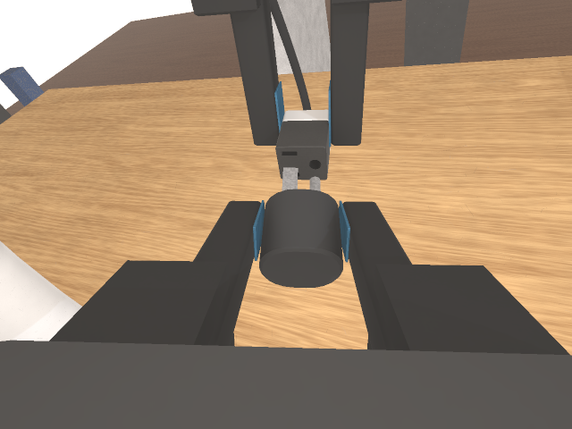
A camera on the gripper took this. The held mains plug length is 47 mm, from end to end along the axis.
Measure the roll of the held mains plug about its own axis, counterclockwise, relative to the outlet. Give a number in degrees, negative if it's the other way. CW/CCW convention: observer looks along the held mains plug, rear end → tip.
-8
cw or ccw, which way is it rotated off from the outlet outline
cw
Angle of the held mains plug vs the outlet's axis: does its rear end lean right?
Yes
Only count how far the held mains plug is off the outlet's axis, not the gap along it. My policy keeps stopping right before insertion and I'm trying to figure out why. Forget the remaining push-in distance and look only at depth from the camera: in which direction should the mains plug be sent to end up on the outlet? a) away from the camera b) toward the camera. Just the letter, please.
b
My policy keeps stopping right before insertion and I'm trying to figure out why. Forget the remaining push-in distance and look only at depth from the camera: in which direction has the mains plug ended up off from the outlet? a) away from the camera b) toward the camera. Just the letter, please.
a
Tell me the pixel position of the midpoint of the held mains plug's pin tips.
[301, 179]
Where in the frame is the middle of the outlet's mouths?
[302, 164]
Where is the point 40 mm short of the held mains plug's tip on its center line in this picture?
[301, 254]
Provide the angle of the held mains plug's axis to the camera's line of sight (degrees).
44°
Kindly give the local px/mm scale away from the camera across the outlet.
1.7
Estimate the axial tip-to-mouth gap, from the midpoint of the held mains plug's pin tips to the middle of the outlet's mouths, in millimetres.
5.2 mm
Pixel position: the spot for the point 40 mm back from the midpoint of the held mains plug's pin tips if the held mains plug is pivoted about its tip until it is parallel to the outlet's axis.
[289, 253]
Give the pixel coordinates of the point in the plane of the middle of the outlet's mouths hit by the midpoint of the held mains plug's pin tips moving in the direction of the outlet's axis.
[303, 171]
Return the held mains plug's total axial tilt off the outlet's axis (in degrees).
6°
